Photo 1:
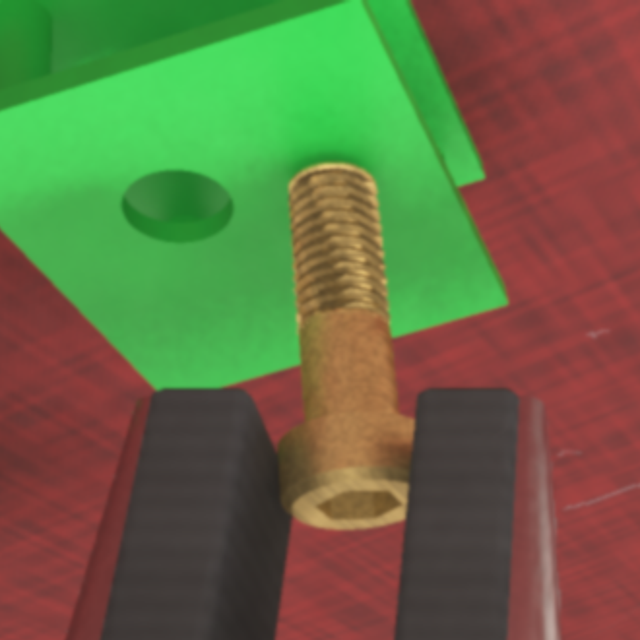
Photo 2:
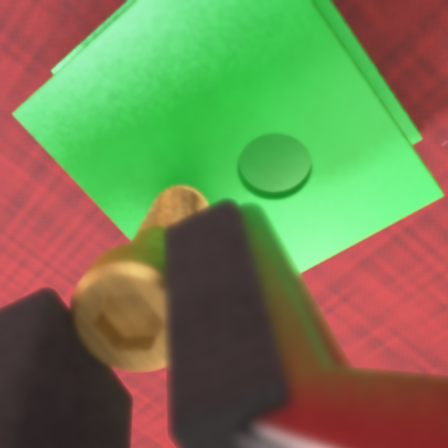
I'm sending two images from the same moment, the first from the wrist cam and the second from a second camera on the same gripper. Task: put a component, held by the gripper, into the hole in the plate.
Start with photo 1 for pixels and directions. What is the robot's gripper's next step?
Tilt the component's back end 8.9 degrees towards the camera, pivoting on its tip. Move the component 13 mm left and 3 mm away from the camera. Then guide it straight in.
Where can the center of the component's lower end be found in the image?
(332, 185)
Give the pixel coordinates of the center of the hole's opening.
(178, 207)
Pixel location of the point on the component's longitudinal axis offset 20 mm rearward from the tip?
(349, 387)
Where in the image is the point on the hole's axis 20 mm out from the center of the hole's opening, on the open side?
(184, 391)
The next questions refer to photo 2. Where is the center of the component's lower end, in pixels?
(182, 211)
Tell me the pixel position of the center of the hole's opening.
(274, 167)
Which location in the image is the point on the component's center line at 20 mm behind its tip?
(151, 275)
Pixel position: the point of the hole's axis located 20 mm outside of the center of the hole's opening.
(269, 251)
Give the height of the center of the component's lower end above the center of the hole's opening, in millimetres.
1
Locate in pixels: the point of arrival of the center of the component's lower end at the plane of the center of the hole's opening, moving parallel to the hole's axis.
(182, 208)
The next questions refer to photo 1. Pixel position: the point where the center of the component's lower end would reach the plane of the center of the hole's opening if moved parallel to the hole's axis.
(331, 179)
